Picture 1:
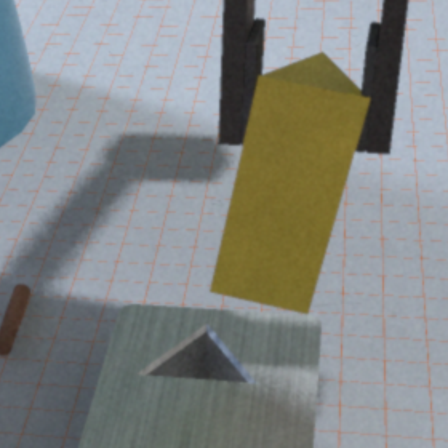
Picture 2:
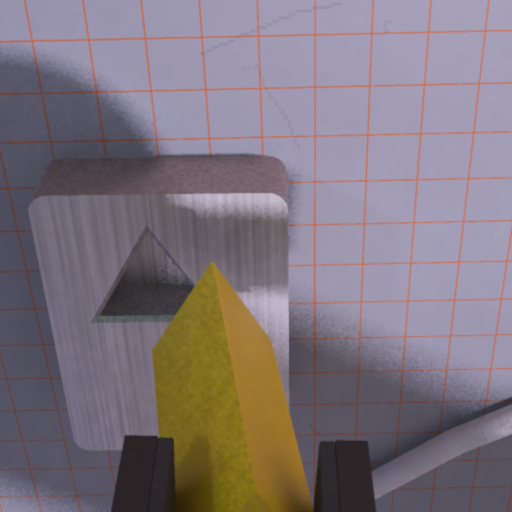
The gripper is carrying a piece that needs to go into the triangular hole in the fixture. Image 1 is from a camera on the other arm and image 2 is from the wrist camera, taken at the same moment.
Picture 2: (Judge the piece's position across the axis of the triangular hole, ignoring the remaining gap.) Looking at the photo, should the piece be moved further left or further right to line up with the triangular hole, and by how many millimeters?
Further left, 11.7 mm

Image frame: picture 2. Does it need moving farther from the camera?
Yes.

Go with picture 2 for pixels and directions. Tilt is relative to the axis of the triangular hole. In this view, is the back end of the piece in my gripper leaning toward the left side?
No

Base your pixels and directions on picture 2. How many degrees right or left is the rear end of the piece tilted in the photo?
9° right.

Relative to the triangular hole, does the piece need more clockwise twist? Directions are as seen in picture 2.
No.

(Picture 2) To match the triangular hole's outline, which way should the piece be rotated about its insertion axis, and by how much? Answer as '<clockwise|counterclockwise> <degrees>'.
counterclockwise 3
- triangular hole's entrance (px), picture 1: (199, 359)
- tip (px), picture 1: (262, 288)
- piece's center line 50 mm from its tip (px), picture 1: (315, 80)
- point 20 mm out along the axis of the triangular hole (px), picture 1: (202, 285)
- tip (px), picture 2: (212, 318)
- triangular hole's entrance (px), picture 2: (153, 291)
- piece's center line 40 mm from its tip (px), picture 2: (241, 490)
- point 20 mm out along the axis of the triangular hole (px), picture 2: (141, 358)
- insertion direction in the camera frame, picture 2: [-0.01, -0.57, 0.82]
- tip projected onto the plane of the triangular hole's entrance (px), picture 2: (216, 265)
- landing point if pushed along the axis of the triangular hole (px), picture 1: (258, 349)

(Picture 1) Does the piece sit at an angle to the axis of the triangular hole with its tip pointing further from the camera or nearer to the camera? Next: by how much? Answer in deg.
further, 1°
